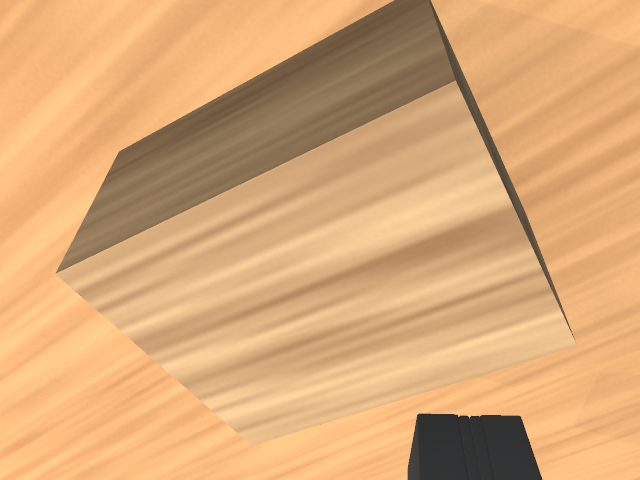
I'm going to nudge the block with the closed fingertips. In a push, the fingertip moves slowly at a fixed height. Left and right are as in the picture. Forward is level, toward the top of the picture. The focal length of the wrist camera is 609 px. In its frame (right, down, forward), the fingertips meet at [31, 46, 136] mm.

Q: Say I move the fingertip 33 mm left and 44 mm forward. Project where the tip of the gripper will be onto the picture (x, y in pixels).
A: [313, 305]

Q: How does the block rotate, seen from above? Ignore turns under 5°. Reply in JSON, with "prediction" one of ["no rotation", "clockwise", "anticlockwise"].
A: {"prediction": "clockwise"}

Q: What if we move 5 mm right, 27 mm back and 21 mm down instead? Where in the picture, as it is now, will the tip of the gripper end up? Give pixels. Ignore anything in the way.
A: [451, 430]

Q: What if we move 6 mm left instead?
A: [433, 444]

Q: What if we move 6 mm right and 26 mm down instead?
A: [468, 354]
